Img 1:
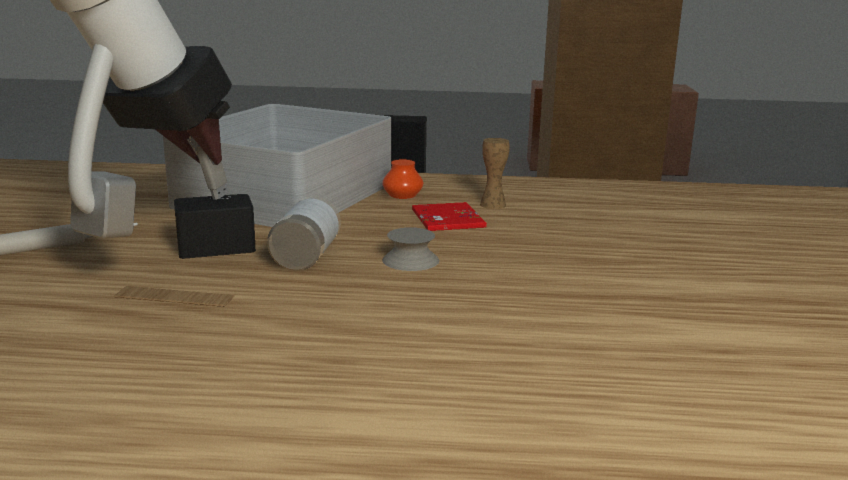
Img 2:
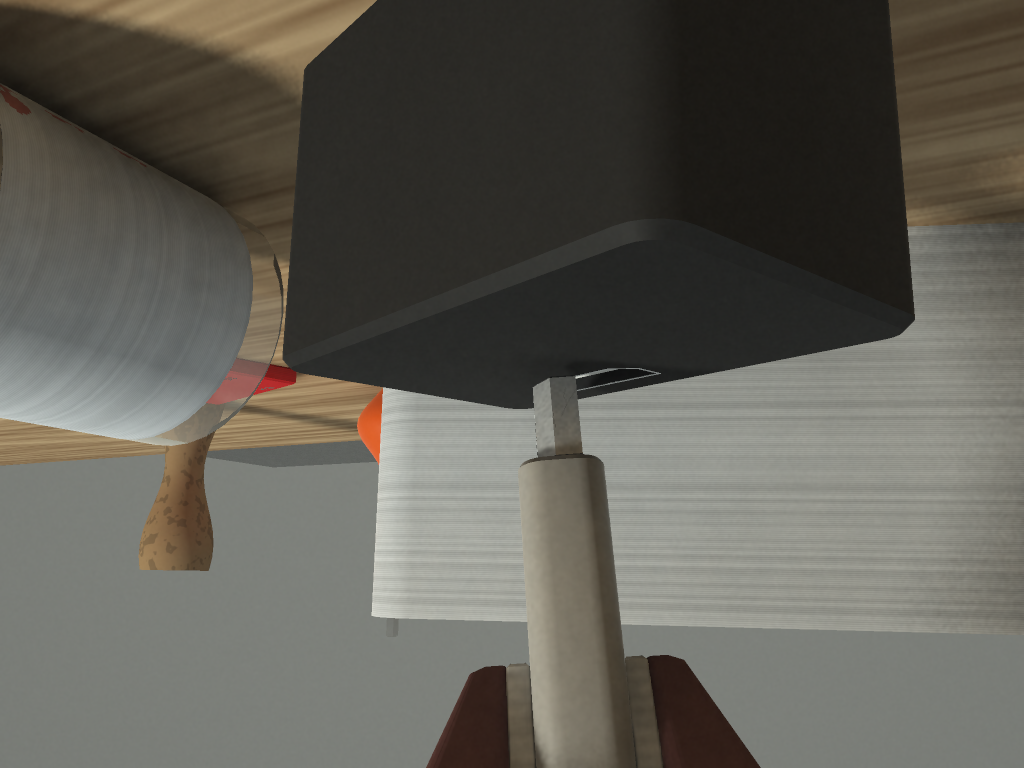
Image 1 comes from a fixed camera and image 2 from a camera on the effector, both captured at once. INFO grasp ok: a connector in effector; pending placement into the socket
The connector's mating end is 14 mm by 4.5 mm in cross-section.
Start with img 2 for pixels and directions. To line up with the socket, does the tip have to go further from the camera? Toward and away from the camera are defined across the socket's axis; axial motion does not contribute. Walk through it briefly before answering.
Img 2: tip at [553, 402], socket at [593, 379]
Img 1: tip at [221, 195], socket at [220, 197]
Let g be the gap along the axis, d the offset away from img 2's camera, and s the offset to the right in img 2
s ≈ -4.5 mm
In img 2 it looks 2.5 mm out along the axis: 0.98 g + 0.22 d = 2.5
In img 1 it looks 0.5 mm across the axis (right is positive): 0.68 d - 0.73 s = 0.5
Solving: g = 3.5 mm, d = -4.1 mm
Answer: Yes

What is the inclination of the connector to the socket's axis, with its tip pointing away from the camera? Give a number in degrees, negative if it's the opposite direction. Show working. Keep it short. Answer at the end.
If it were straight, the connector would be seen about 79° from end-on
It's seen about 67° from end-on
Its back end leans 79 - 67 = 12° nearer to the camera, so its tip points further from the camera
Answer: +12

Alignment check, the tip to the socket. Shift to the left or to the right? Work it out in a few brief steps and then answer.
Tip at [553, 402], socket at [593, 379]
Gap along the axis ≈ 3.5 mm
Pushed straight in, it lands at [554, 371]
Its miss has a component of 39.1 px to the left
Scale that way ≈ 8.76 px/mm
Offset = 39.1 / 8.76 = 4.5 mm
Answer: Right

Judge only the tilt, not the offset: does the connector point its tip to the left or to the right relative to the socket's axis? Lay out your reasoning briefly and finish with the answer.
Tip at [553, 402]
30 mm back along its center line: [577, 685]
If it were straight, that would be at [551, 685]
The difference has a component of 26.6 px to the right
At about 9.97 px/mm, that's 26.6 / 9.97 = 2.7 mm
Its back end leans asin(2.7 / 30) = 5° that way, so its tip points to the left
Answer: Left

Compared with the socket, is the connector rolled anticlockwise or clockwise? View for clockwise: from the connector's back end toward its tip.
Anticlockwise

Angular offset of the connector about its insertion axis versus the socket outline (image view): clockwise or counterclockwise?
counterclockwise
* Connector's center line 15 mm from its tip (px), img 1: [215, 178]
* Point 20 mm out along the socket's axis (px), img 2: [593, 554]
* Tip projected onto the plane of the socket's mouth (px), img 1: [221, 200]

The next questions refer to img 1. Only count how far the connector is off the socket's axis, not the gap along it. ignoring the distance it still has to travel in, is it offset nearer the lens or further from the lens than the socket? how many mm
nearer the lens, 6.0 mm
